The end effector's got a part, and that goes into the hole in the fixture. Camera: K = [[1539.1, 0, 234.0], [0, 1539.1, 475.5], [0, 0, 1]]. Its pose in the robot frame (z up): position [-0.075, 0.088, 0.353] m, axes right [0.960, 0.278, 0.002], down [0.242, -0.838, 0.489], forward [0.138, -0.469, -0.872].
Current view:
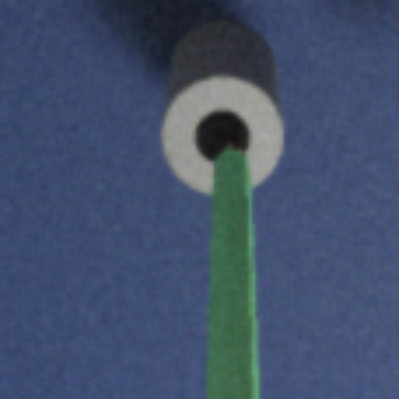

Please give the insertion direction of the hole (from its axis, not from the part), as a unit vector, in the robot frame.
[0.00, 0.00, -1.00]
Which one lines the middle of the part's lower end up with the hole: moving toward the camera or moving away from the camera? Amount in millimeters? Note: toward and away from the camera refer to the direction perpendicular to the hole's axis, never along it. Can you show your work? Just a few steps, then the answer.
Leading end at (232,144), hole at (222,137)
Gap along the axis ≈ 22.0 mm
Pushed straight in, it lands at (232,111)
Its miss has a component of 26.2 px toward the camera
Scale that way ≈ 4.9 px/mm
Offset = 26.2 / 4.9 = 5.3 mm
Answer: Away, 5.3 mm
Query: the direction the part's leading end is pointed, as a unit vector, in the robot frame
[0.00, 0.00, -1.00]
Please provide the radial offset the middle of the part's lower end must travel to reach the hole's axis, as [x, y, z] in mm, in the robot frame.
[-0.4, -5.7, 0.0]
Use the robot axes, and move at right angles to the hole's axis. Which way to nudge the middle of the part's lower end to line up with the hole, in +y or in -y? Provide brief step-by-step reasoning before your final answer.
Move right ≈ -1.9 mm, along [0.96, 0.27, 0.00]
Move away from the camera ≈ 5.4 mm, along [0.27, -0.96, 0.00]
y: -1.9 × 0.27 + 5.4 × -0.96 = -5.7 mm
Answer: -y
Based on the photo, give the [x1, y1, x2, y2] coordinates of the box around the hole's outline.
[194, 109, 250, 164]
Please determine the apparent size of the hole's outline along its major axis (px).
56 px
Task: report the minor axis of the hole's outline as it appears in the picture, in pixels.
55 px
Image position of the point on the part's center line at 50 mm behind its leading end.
(232,239)
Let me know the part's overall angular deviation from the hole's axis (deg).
0°
